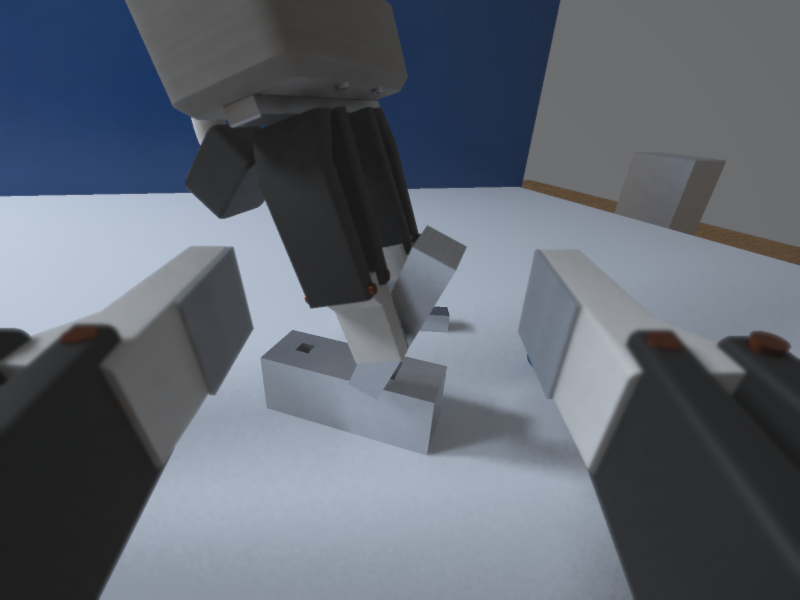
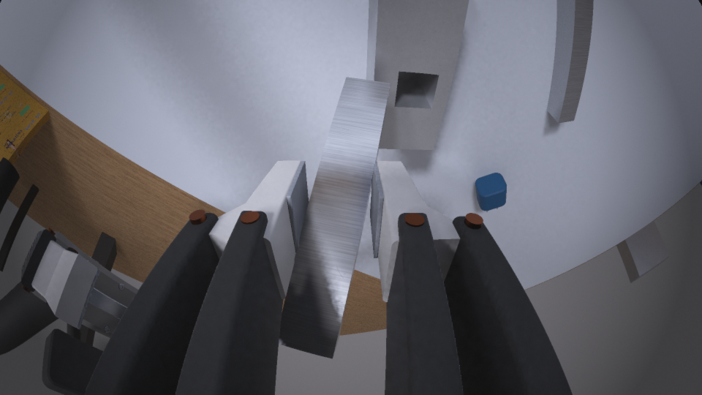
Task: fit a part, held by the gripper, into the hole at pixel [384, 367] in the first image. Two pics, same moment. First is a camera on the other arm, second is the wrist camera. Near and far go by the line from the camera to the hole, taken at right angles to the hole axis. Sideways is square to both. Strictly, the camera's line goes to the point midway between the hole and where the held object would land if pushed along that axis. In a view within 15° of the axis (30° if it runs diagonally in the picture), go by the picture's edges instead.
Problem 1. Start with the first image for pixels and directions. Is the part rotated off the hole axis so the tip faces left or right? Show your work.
Tip at (369, 379)
50 mm back along its center line: (396, 330)
If it were straight, that would be at (371, 305)
The difference has a component of 25.2 px right
At about 1.92 px/mm, that's 25.2 / 1.92 = 13.1 mm
Its rear end leans asin(13.1 / 50) = 15° that way, so its tip points left
Final answer: left
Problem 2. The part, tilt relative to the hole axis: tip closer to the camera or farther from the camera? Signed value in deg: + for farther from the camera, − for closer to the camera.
+20
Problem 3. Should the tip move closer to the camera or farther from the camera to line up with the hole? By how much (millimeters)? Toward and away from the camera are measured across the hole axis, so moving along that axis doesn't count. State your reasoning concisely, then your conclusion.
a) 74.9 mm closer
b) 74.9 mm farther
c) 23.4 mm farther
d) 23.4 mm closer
The first image: tip at (369, 379), hole at (384, 367)
The second image: tip at (367, 94), hole at (416, 90)
Let g be the gap along the axis, d the offset away from the first image's camera, and s the offset to the right in the first image
s ≈ -9.2 mm
In the first image it looks -7.8 mm out along the axis: 0.8 g + 0.6 d + 0.01 s = -7.8
In the second image it looks -20.7 mm across the axis (right is positive): 0.97 d - 0.22 s = -20.7
Solving: g = 7.9 mm, d = -23.4 mm
Final answer: c
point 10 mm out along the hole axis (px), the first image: (385, 354)
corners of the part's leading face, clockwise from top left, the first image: (361, 360), (389, 375), (376, 400), (348, 384)
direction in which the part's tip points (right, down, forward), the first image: [-0.33, 0.64, 0.70]
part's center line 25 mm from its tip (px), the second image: (356, 138)
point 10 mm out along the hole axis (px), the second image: (421, 100)
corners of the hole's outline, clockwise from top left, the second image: (398, 71), (439, 74), (431, 108), (394, 106)
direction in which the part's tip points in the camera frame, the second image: [0.21, -0.94, 0.28]
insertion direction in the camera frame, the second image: [-0.02, -0.79, 0.61]
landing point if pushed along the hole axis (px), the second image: (366, 86)
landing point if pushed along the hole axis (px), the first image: (368, 389)
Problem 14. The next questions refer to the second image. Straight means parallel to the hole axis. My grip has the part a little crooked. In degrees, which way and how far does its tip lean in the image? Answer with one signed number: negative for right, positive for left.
-20°
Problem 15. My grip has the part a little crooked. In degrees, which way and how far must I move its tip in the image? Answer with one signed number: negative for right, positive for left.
20°
